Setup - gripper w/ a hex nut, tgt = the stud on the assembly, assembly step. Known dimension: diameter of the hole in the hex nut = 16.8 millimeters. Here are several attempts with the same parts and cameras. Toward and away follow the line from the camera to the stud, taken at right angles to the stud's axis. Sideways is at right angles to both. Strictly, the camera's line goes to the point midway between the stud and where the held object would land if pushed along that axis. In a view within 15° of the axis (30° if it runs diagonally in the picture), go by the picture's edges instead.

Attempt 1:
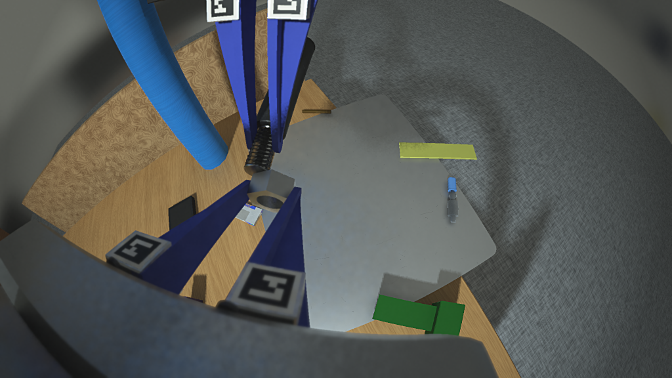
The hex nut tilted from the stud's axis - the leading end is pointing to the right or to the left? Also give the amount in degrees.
0°

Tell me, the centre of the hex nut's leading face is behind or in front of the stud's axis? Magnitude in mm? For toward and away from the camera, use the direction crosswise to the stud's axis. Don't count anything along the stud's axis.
4.1 mm behind

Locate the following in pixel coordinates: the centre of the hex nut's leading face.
(275, 182)

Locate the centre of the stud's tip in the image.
(255, 172)

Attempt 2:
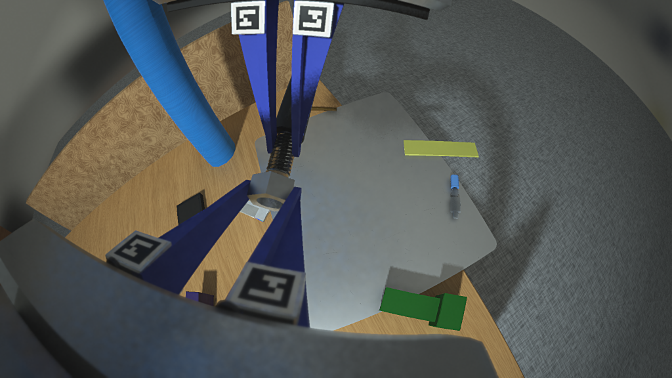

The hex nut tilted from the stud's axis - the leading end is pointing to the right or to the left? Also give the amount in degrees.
0°

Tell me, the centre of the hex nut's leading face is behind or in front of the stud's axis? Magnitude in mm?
3.5 mm in front

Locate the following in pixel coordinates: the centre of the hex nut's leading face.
(275, 182)

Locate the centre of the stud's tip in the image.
(277, 175)

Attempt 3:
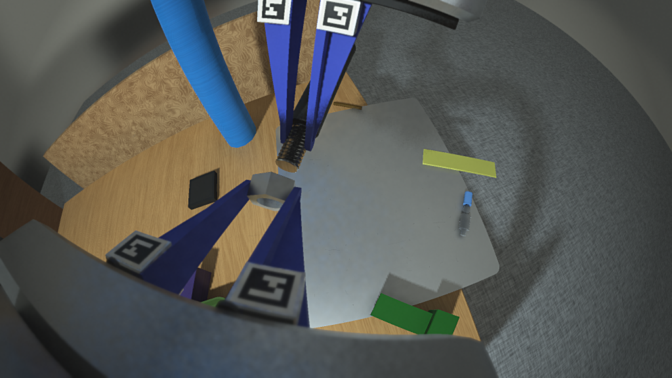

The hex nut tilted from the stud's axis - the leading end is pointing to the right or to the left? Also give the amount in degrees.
9° left

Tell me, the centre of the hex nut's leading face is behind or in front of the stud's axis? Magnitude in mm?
1.7 mm in front

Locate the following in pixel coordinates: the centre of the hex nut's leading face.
(275, 182)

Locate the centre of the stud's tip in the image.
(286, 166)

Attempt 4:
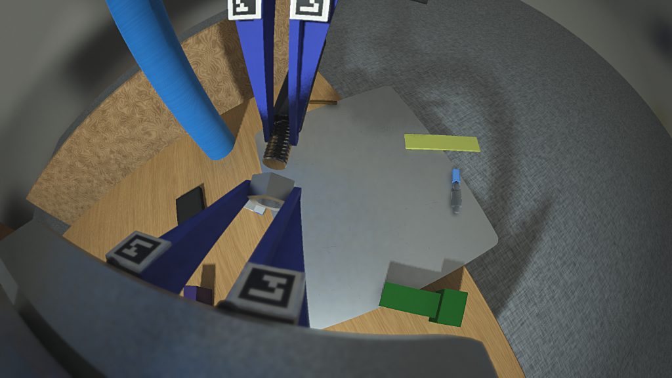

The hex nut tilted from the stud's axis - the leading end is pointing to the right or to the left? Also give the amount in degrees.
0°

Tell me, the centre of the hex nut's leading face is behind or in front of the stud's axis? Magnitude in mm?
1.6 mm behind

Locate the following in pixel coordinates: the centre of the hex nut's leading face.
(275, 182)

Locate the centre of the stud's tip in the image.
(274, 164)

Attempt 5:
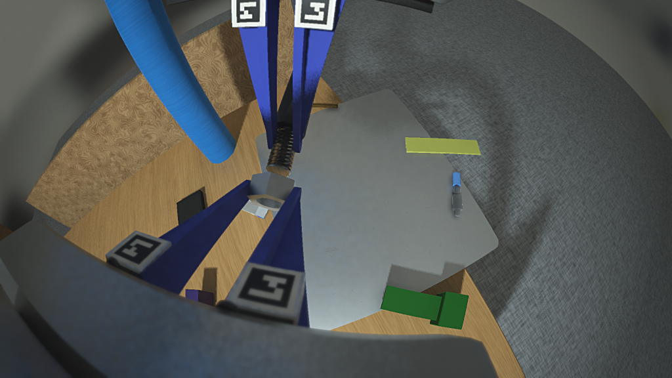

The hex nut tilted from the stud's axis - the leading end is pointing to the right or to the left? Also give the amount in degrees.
0°

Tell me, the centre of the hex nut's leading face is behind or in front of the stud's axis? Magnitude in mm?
0.0 mm

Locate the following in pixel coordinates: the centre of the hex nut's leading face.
(275, 182)

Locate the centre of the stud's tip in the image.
(277, 171)

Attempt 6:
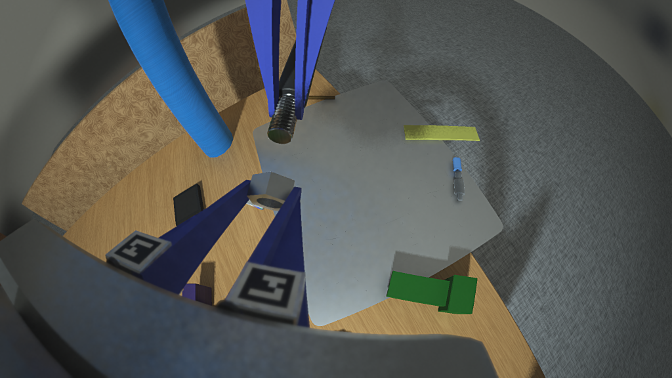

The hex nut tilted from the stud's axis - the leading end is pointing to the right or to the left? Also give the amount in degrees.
1° right

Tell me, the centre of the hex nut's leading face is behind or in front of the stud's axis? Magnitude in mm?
14.2 mm behind

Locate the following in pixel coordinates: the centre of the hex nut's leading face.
(275, 182)

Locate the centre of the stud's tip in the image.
(279, 137)
